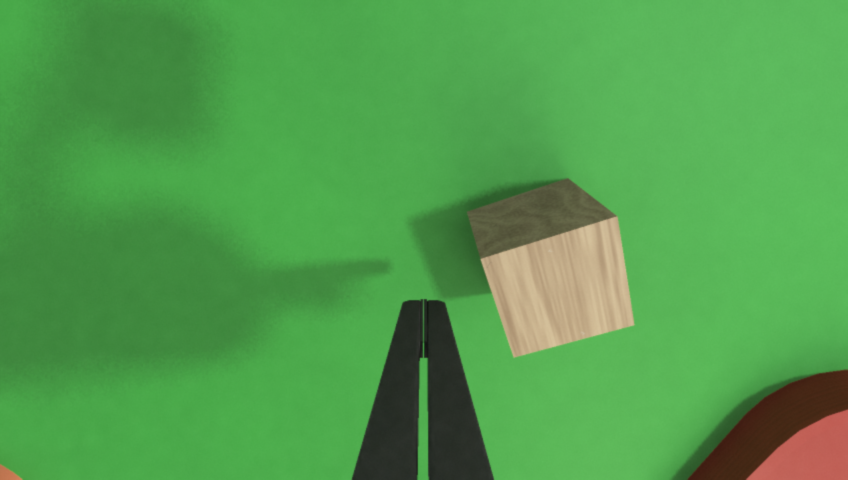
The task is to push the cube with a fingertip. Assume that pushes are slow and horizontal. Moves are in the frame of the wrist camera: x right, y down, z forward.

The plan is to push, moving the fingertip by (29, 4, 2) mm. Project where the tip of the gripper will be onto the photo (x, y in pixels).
(527, 319)

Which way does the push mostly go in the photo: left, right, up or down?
right

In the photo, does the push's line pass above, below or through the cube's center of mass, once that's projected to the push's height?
Below it

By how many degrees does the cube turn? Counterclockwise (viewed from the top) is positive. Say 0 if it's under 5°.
27
